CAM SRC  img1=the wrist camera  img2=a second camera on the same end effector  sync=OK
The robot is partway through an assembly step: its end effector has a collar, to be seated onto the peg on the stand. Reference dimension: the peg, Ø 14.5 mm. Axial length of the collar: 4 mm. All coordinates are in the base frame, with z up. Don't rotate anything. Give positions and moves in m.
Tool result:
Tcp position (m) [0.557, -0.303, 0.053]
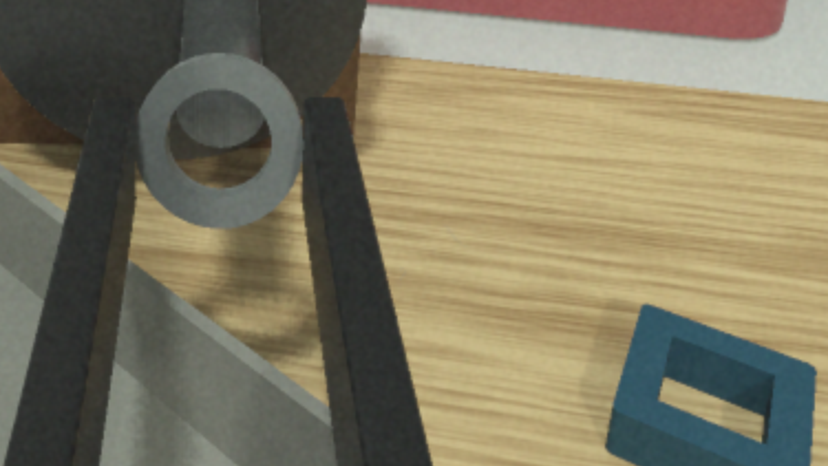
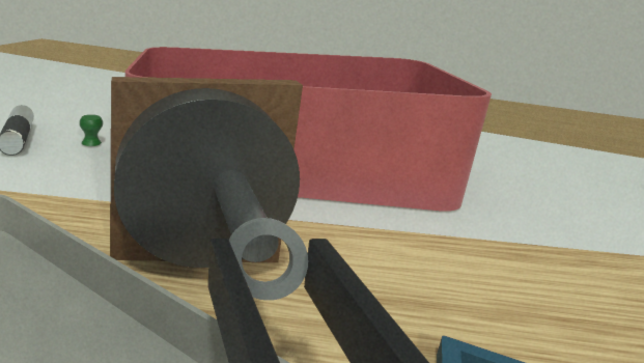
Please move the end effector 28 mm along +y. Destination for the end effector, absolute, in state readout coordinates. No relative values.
[0.557, -0.275, 0.053]
